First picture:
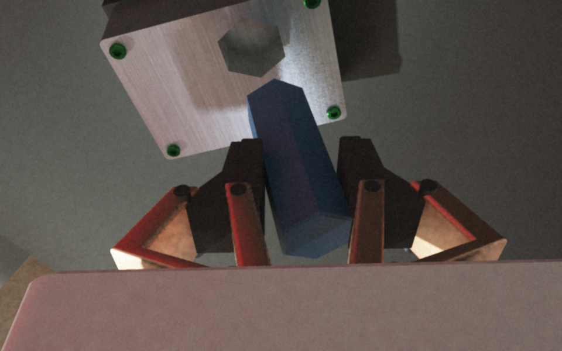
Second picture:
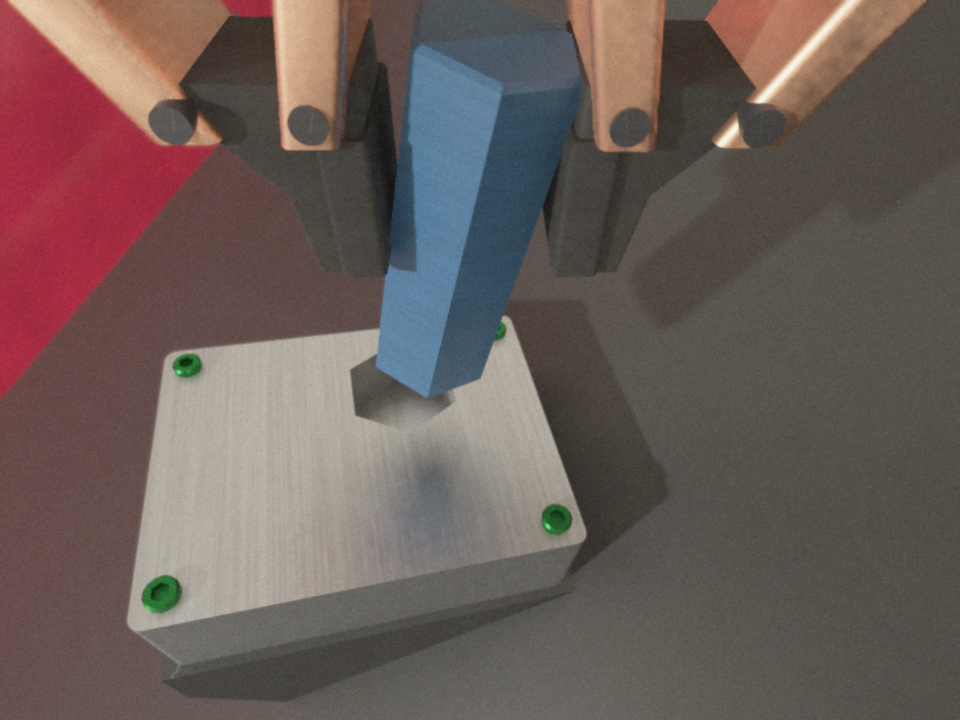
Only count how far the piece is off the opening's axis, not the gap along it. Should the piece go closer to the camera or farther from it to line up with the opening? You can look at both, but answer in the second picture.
Farther
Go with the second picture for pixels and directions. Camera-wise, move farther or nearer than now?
Farther
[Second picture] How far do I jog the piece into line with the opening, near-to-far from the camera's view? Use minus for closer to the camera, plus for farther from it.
+9.3 mm
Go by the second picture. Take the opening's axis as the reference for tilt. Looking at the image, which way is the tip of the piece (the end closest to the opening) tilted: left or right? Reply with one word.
left
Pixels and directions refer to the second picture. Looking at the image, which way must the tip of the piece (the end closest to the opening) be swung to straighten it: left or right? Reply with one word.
right
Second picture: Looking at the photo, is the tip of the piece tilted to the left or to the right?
To the left.
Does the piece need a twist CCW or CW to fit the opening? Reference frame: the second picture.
It needs a 12° twist CCW.
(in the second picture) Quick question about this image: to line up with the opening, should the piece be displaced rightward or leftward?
It should be displaced leftward.
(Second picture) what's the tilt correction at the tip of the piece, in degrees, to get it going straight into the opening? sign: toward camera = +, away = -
+3°
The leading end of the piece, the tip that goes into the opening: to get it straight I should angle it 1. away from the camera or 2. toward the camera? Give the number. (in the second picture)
2
